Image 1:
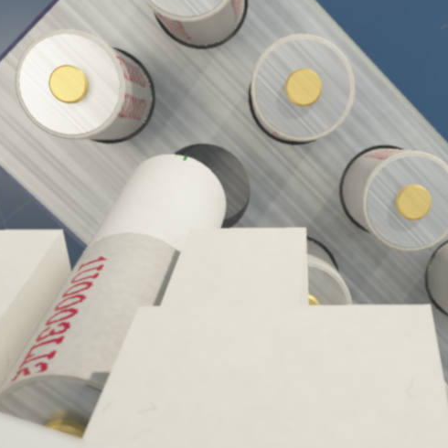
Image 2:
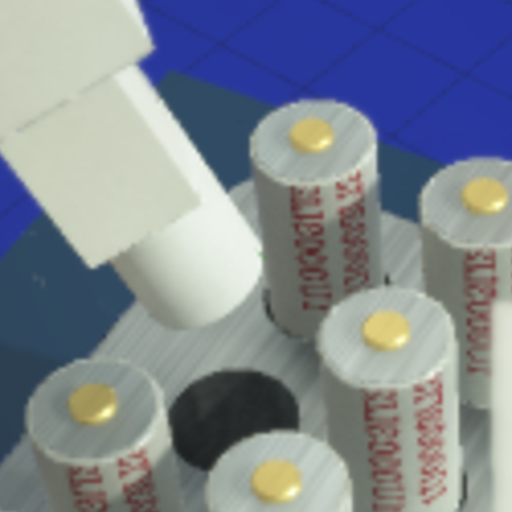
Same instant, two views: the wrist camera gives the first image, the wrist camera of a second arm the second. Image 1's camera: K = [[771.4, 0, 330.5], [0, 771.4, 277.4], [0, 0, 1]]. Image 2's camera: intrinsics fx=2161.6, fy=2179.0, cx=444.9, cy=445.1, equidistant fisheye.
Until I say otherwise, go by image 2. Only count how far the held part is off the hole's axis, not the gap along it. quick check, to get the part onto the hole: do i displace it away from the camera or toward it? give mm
toward the camera, 2.4 mm
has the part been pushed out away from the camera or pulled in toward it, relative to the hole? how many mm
pushed out away from the camera, 2.4 mm
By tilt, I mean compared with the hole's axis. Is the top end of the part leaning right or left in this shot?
Left.
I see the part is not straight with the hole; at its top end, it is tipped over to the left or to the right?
It is tipped to the left.
